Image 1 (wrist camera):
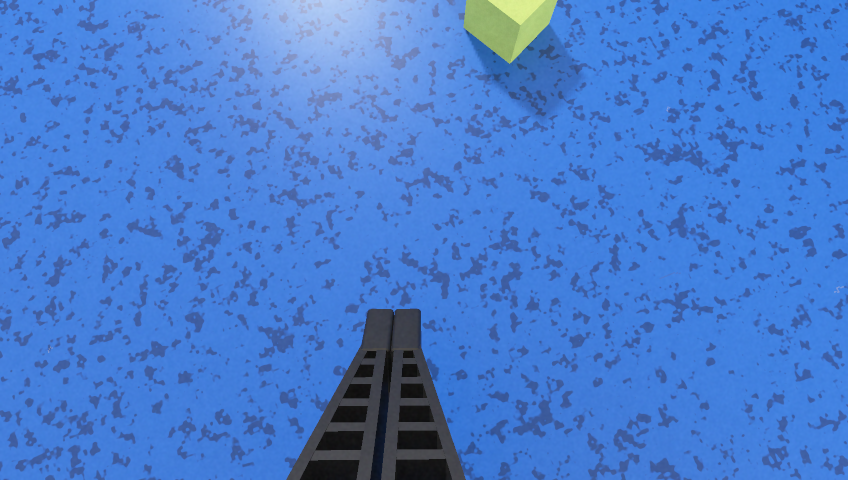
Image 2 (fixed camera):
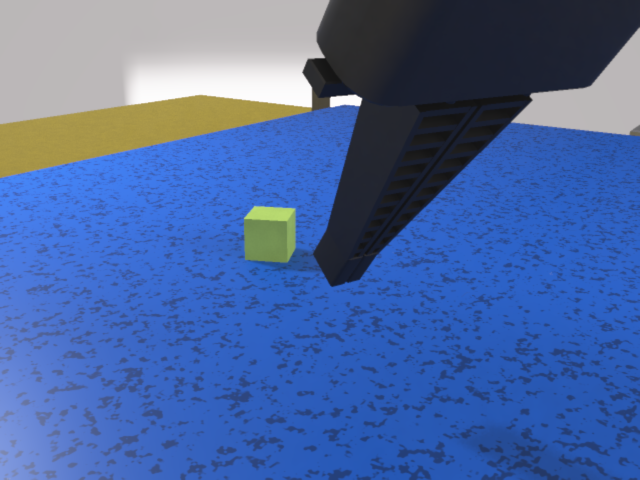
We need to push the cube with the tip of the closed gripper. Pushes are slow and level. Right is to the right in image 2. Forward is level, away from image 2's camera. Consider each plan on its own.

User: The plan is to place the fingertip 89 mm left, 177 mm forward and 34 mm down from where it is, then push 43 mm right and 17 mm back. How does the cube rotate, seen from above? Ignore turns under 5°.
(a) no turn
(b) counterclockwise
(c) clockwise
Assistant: c

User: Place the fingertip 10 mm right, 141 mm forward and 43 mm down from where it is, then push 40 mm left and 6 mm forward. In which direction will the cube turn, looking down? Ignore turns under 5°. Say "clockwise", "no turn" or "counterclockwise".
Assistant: no turn

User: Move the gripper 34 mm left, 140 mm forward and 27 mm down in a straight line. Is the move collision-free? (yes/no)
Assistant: no
